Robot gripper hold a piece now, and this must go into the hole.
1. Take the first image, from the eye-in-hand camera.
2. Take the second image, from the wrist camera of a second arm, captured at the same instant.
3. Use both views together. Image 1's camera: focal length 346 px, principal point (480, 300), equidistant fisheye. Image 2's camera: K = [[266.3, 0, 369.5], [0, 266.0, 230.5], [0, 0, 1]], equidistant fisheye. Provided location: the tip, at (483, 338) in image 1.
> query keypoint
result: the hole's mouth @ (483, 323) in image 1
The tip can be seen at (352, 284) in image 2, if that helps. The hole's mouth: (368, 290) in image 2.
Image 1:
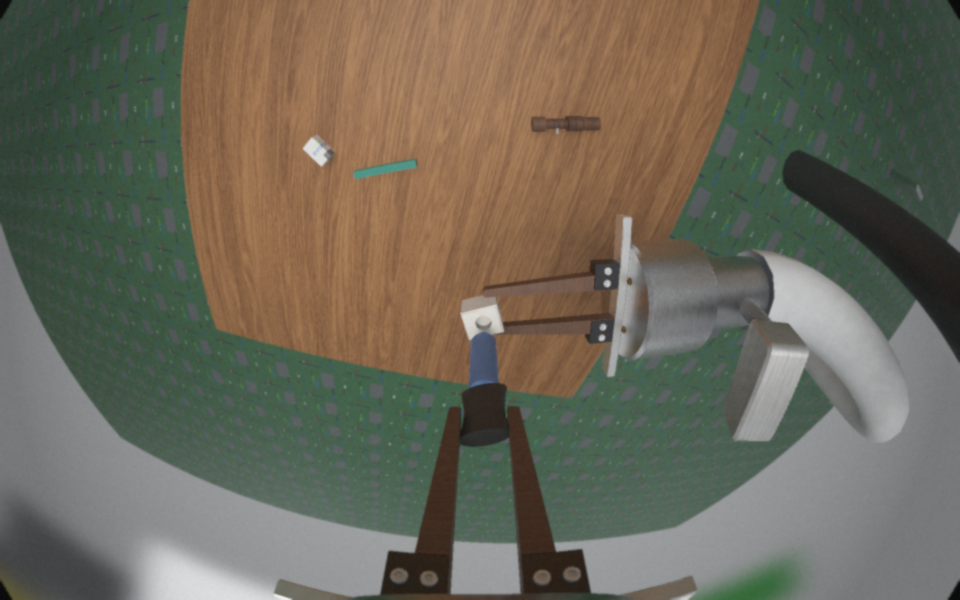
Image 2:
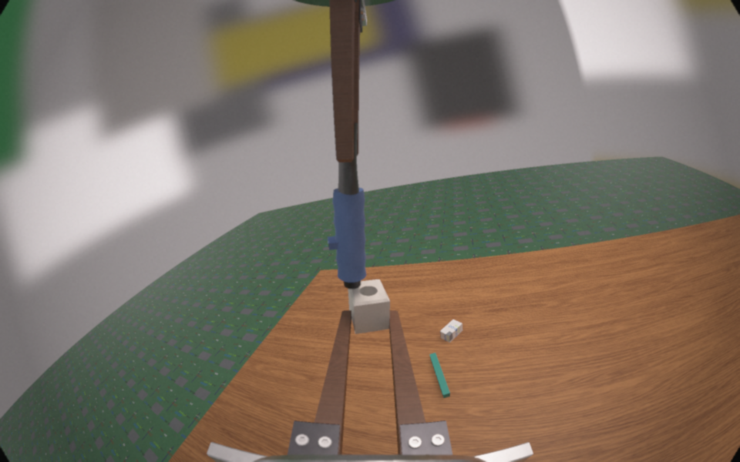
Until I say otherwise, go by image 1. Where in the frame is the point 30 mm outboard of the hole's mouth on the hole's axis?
(483, 349)

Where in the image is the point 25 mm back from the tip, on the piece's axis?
(483, 362)

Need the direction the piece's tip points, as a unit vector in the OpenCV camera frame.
[0.00, -0.40, 0.92]

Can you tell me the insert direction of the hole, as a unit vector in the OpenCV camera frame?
[0.00, -0.40, 0.92]

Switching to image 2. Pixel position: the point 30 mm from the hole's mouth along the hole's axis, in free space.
(367, 238)

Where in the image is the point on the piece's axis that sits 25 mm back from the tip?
(350, 240)

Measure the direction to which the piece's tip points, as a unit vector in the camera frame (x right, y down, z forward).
[0.01, 0.93, 0.36]

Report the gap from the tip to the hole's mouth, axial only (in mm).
3.5 mm

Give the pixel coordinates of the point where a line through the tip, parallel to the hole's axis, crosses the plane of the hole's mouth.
(352, 290)

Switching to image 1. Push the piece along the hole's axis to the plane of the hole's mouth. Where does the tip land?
(483, 335)

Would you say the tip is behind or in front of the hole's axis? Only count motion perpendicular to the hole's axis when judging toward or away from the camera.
Behind

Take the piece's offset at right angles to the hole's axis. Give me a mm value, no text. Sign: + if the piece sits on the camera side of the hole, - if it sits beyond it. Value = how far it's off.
-8.4

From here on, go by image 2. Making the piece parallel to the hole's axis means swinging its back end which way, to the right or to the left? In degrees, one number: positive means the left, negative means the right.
0
